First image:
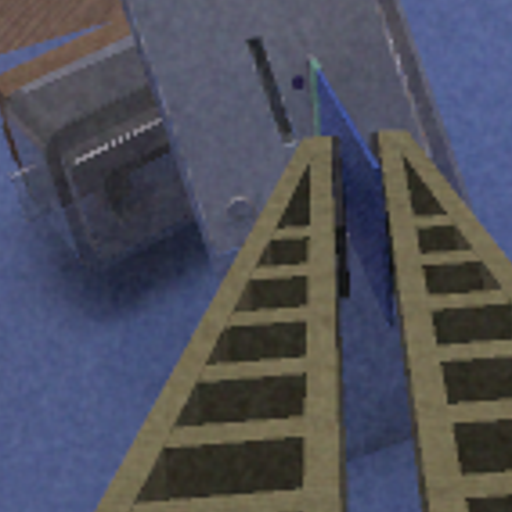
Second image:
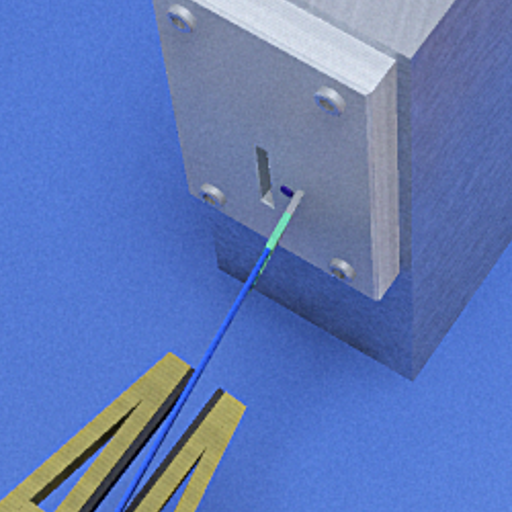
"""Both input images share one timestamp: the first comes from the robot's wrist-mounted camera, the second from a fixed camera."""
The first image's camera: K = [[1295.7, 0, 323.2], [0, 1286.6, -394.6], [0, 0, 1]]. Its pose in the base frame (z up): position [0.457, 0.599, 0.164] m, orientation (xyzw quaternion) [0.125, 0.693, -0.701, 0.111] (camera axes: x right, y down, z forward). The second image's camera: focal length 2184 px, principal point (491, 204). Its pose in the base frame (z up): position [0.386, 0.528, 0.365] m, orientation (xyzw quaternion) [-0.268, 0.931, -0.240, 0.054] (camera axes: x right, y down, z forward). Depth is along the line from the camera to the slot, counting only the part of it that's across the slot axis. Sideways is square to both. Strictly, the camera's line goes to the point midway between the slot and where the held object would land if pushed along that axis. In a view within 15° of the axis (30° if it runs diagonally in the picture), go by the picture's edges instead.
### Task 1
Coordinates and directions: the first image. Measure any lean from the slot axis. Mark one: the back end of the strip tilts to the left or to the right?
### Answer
right

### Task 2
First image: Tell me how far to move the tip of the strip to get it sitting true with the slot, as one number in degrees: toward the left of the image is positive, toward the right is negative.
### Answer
-6°

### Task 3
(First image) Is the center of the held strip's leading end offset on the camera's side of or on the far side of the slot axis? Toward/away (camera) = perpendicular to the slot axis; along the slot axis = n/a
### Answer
Far side

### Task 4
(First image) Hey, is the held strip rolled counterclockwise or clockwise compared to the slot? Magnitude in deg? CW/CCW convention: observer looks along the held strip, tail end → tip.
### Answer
Clockwise, 15°

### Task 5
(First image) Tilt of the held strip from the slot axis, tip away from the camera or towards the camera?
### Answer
Away

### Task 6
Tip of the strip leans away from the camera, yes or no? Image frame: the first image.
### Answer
Yes

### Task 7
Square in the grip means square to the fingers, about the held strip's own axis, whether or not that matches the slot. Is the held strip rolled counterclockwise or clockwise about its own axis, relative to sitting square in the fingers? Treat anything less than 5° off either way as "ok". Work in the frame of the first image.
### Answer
ok

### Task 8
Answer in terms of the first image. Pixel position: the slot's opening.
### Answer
(271, 91)

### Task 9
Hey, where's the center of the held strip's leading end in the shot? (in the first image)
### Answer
(313, 108)

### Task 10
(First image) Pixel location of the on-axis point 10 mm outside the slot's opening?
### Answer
(269, 119)

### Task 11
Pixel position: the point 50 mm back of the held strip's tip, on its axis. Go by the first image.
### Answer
(373, 224)

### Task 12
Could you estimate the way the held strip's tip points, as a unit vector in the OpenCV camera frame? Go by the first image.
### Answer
[-0.13, 0.14, 0.98]

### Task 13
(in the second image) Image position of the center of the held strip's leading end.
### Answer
(289, 214)

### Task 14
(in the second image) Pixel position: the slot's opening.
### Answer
(263, 176)

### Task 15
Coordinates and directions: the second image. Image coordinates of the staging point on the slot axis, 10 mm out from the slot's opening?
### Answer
(221, 231)

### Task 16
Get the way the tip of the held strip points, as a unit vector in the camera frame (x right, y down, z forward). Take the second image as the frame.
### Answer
[0.39, -0.76, 0.52]

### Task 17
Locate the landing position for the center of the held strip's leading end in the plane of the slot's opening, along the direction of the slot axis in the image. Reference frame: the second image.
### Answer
(295, 206)

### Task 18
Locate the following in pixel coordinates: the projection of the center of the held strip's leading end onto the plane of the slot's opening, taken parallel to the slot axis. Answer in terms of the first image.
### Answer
(313, 104)

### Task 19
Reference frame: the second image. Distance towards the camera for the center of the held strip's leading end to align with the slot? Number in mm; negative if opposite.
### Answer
1.8

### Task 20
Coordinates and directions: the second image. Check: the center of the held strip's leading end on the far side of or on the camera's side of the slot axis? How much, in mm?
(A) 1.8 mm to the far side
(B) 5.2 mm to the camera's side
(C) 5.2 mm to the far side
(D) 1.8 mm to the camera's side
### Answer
A

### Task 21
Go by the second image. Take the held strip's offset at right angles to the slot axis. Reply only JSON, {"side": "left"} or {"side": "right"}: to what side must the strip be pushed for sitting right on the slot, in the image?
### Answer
{"side": "left"}

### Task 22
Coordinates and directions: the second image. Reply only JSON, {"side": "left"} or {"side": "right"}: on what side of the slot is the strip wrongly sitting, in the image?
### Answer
{"side": "right"}
